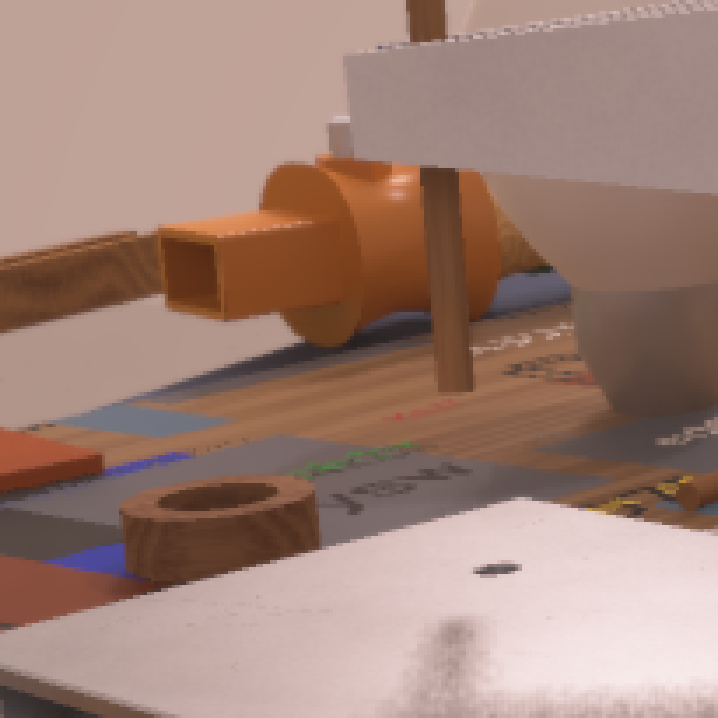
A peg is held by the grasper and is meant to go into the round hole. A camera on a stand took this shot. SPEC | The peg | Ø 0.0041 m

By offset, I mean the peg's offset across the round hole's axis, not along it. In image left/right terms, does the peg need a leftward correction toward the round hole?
No

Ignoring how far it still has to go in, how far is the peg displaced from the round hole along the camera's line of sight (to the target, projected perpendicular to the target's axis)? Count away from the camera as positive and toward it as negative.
+4.4 mm

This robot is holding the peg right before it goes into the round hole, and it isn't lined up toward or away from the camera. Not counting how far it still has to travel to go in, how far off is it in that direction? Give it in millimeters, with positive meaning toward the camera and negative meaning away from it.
-4.4 mm

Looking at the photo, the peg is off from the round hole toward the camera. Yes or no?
No
